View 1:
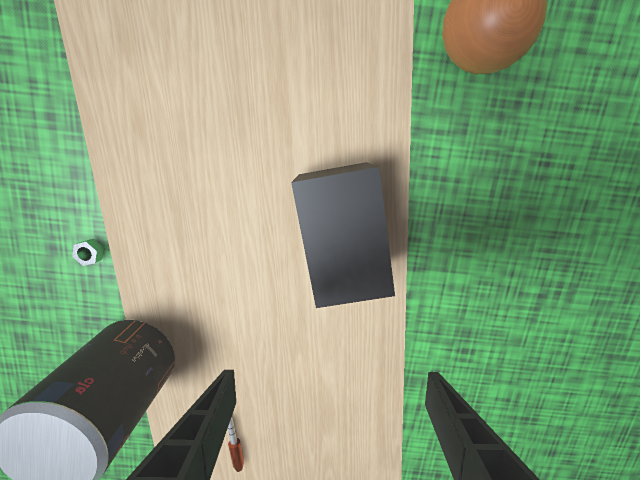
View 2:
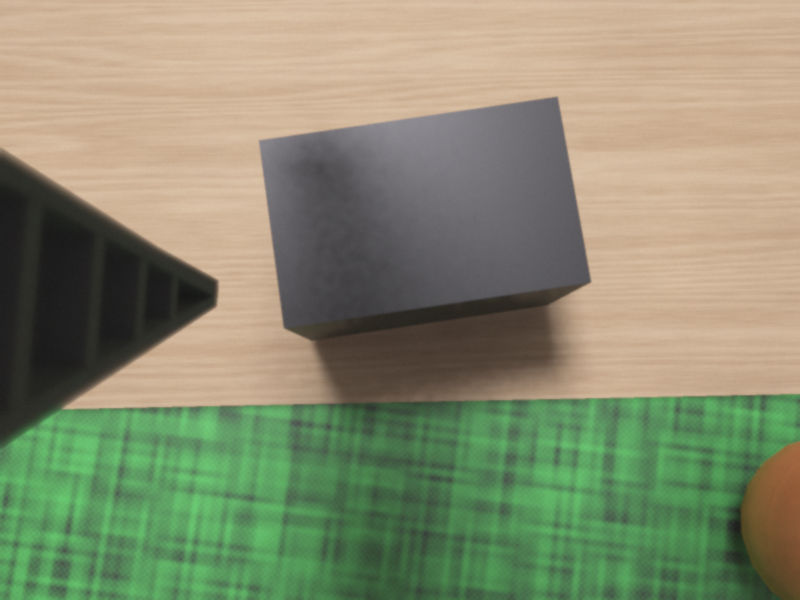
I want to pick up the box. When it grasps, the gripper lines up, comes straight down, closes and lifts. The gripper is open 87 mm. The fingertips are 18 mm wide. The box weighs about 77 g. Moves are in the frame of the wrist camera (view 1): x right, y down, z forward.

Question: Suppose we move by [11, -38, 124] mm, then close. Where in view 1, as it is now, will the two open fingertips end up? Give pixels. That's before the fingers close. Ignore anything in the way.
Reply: [286, 274] and [391, 275]

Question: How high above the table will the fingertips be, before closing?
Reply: 16 mm

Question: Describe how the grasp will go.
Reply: It's held firmly, and lifts cleanly.
